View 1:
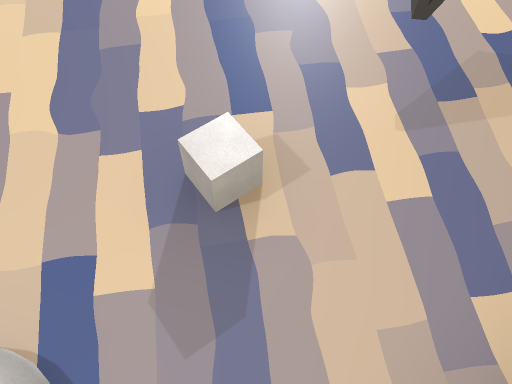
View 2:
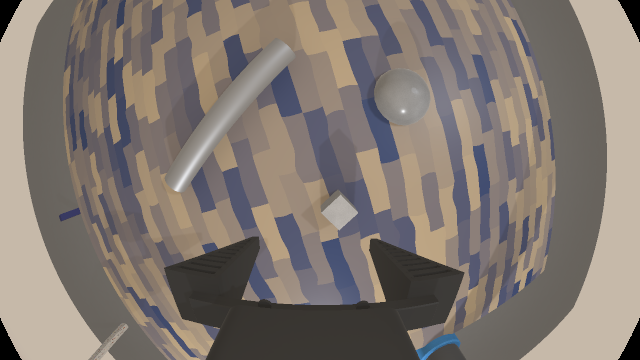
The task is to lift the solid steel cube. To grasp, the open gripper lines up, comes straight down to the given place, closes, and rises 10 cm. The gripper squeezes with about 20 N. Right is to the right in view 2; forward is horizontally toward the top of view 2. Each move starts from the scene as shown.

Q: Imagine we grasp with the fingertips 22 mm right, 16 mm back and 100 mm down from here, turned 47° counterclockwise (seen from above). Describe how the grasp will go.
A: It's held firmly, and lifts cleanly.

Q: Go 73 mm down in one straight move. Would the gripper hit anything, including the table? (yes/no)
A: no

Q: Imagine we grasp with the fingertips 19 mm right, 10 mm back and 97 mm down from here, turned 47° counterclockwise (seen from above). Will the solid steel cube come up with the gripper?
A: Yes
